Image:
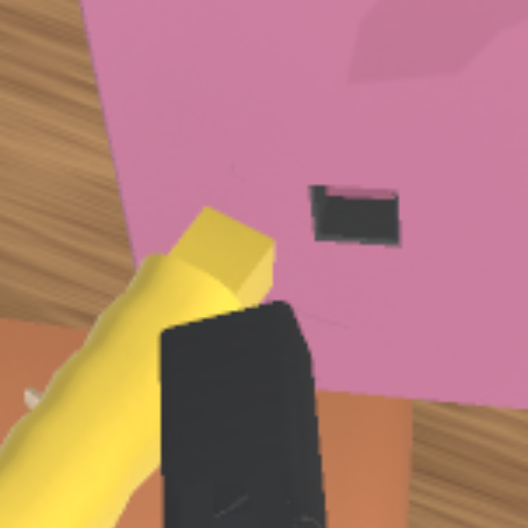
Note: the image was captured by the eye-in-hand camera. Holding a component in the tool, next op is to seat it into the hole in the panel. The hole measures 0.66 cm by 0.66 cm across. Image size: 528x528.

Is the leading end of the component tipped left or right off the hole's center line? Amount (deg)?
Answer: Right, 21°
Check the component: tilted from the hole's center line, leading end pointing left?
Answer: No
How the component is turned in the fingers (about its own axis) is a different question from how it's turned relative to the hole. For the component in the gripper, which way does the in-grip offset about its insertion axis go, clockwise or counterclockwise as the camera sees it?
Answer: clockwise
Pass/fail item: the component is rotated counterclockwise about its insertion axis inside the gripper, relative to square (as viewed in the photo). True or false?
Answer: False
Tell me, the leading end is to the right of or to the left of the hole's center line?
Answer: Left
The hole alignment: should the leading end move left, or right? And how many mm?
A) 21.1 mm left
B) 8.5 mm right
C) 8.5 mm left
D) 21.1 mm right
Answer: B
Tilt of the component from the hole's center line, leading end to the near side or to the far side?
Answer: Near side
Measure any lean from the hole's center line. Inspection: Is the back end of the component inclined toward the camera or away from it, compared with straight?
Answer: The back end is inclined 6° away from the camera.
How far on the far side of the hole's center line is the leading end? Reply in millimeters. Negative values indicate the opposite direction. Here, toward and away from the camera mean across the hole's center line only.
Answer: -6.1
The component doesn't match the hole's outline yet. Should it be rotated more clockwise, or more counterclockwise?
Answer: It should be rotated more counterclockwise.
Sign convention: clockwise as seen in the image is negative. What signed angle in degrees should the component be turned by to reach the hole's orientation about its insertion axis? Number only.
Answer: 9
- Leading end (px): (240, 244)
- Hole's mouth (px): (355, 215)
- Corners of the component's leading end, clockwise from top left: (206, 204), (276, 239), (274, 283), (206, 249)
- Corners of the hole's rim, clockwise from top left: (312, 187), (393, 192), (397, 243), (318, 238)
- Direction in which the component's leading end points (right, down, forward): [0.61, -0.70, 0.37]
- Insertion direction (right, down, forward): [0.30, -0.77, 0.56]
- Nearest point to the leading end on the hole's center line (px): (335, 311)
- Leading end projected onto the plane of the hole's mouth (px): (263, 149)
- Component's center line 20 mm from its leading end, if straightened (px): (191, 447)
